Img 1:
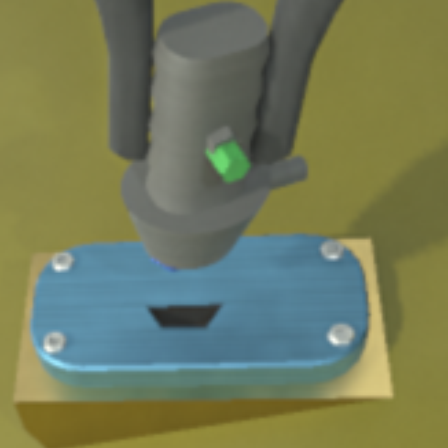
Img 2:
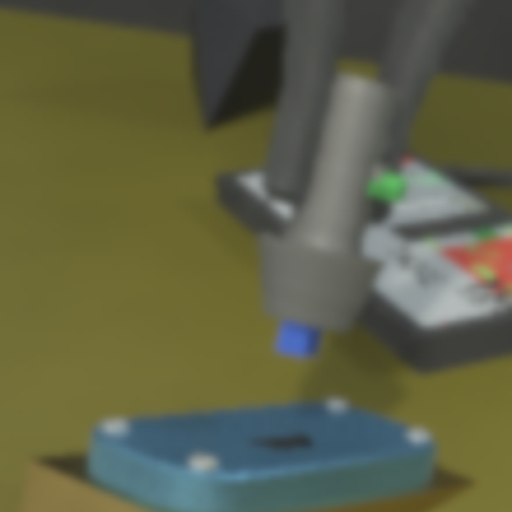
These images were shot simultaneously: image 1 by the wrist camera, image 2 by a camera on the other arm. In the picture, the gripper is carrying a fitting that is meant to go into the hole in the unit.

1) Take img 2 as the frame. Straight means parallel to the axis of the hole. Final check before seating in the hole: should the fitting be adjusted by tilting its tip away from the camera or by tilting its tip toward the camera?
It should be adjusted by tilting its tip 6° away from the camera.

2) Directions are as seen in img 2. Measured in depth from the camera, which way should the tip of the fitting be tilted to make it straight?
Away from the camera

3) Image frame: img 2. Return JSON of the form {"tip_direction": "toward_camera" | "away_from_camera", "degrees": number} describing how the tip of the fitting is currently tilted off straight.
{"tip_direction": "toward_camera", "degrees": 6}

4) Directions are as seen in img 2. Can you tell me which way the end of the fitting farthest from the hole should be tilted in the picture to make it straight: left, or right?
Left

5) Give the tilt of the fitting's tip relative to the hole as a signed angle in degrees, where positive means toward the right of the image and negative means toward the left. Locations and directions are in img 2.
-3°

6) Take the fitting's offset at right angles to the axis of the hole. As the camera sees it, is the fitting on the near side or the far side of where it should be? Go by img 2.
the far side

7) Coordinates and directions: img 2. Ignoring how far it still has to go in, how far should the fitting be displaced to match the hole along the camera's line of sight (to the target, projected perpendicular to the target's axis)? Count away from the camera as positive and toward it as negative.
-2 mm

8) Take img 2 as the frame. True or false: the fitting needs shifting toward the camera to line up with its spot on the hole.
True
